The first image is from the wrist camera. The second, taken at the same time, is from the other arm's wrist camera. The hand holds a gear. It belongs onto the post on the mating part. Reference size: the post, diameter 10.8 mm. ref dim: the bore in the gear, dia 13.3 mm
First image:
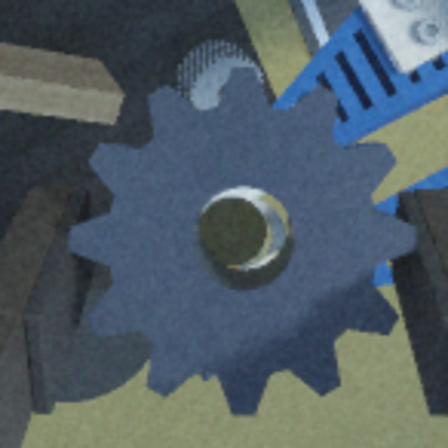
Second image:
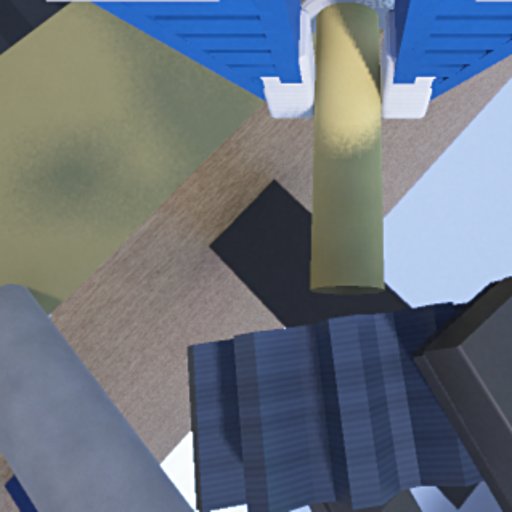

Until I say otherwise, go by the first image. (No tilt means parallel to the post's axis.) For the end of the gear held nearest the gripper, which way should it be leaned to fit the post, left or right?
left
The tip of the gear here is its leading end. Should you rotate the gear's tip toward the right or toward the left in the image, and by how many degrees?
Toward the right, 3°
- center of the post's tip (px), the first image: [232, 230]
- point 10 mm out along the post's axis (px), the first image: [228, 228]
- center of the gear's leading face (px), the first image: [243, 224]
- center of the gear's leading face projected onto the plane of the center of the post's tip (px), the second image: [349, 288]
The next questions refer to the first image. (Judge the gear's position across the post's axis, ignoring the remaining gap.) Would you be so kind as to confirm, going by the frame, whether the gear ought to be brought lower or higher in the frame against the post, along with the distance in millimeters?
Lower, 0.7 mm
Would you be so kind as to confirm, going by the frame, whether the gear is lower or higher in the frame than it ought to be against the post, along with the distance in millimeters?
Higher, 0.7 mm
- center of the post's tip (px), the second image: [347, 290]
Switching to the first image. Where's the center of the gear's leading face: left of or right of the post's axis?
right
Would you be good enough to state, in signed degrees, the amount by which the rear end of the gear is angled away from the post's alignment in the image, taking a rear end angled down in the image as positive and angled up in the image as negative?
+8°
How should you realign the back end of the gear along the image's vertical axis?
Tilt it up
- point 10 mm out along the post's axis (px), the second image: [347, 364]
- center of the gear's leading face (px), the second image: [349, 324]
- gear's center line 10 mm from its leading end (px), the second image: [360, 402]
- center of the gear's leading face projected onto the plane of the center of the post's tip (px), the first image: [245, 226]
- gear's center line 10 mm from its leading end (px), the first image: [243, 232]
